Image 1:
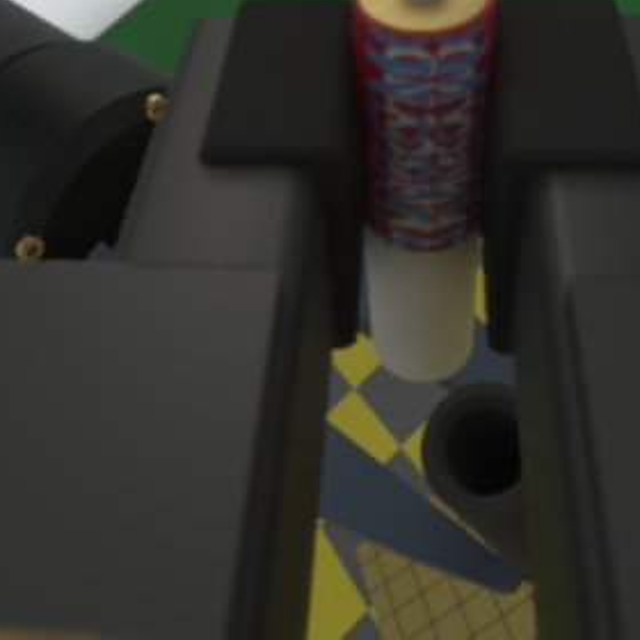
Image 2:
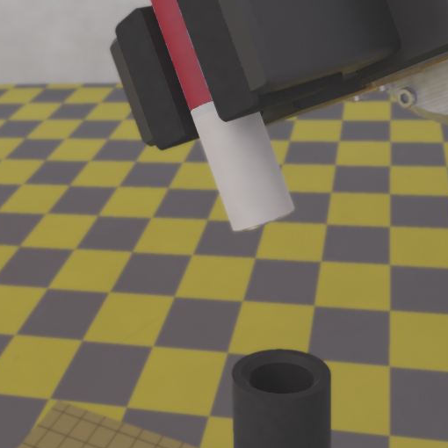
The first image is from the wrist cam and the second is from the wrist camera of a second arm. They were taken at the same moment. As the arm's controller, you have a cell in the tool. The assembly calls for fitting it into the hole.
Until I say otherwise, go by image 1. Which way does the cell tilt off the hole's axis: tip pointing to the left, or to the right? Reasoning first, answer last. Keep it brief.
Tip at (421, 339)
30 mm back along its center line: (422, 131)
If it were straight, that would be at (298, 183)
The difference has a component of 119.8 px to the right
At about 11.58 px/mm, that's 119.8 / 11.58 = 10.3 mm
Its rear end leans asin(10.3 / 30) = 20° that way, so its tip points to the left
So: left
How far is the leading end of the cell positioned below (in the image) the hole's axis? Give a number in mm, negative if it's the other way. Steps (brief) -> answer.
Tip at (421, 339), hole at (483, 446)
Gap along the axis ≈ 26.2 mm
Pushed straight in, it lands at (492, 429)
Its miss has a component of 15.6 px toward the top of the picture
Scale that way ≈ 8.12 px/mm
Offset = 15.6 / 8.12 = 1.9 mm
So: -1.9
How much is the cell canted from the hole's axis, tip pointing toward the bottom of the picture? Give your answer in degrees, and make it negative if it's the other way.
+7
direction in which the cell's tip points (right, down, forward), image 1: [0.07, 0.76, 0.65]
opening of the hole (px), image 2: (281, 372)
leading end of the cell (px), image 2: (264, 221)
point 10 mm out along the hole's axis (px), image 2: (280, 315)
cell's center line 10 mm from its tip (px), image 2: (243, 162)
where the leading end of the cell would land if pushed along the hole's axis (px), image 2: (266, 373)
